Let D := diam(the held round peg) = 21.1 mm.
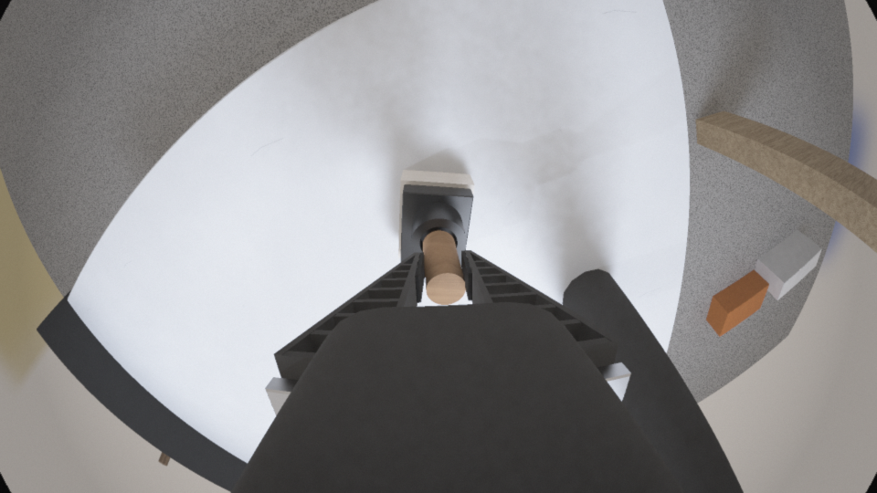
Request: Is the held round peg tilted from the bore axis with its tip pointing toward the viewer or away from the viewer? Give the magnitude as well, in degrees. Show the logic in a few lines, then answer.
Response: If it were straight, the held round peg would be seen about 31° from end-on
It's seen about 30° from end-on
Its rear end leans 31 - 30 = 1° toward the viewer, so its tip points away from the viewer
Answer: Away, 1 degree
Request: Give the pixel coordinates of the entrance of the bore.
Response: (438, 243)
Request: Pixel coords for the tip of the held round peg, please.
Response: (438, 245)
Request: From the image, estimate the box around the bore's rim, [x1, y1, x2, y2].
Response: [419, 226, 457, 259]
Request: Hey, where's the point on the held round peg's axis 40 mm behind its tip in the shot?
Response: (444, 280)
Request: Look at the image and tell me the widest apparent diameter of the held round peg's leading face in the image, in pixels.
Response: 32 px
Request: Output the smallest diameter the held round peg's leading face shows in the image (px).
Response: 28 px
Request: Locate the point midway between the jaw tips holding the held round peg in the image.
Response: (443, 262)
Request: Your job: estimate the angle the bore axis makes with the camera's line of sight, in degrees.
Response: 30 degrees
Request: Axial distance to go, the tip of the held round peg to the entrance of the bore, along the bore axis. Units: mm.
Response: 0.7 mm
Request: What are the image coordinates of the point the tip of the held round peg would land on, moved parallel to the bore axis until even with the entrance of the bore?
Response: (438, 244)
